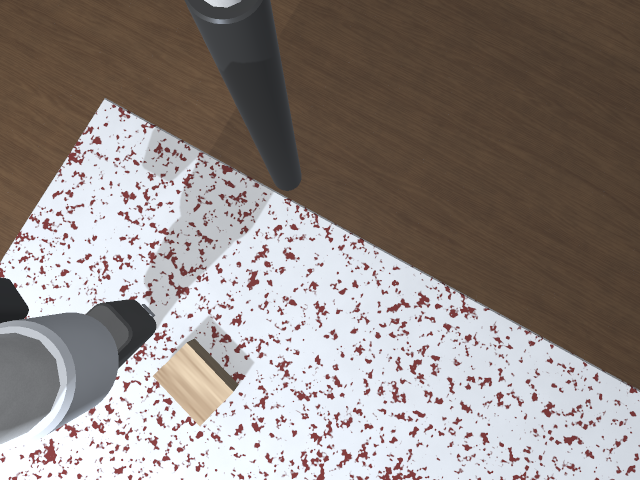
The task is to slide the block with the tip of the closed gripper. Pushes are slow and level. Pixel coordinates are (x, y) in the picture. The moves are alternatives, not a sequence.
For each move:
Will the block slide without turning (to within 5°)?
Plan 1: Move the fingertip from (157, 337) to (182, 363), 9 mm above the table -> Yes.
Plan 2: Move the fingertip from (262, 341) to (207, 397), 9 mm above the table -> No.
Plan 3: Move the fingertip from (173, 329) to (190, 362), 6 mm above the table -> Yes.
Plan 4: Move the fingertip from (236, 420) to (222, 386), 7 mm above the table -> No.
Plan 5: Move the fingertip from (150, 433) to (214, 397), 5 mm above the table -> No.
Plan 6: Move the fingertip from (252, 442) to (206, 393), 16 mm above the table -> Yes.
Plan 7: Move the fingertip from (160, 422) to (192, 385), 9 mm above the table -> Yes.
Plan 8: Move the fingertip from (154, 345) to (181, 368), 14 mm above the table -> Yes.
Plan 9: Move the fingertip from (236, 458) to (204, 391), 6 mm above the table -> Yes.
